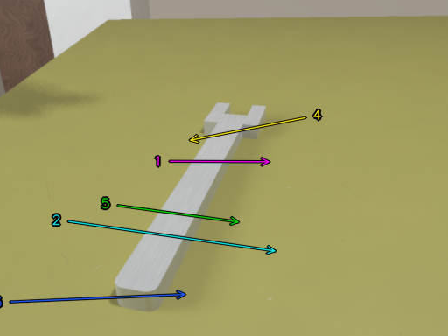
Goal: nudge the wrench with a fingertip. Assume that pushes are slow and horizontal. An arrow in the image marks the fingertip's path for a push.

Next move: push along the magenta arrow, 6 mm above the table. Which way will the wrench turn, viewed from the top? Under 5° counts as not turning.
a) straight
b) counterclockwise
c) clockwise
c
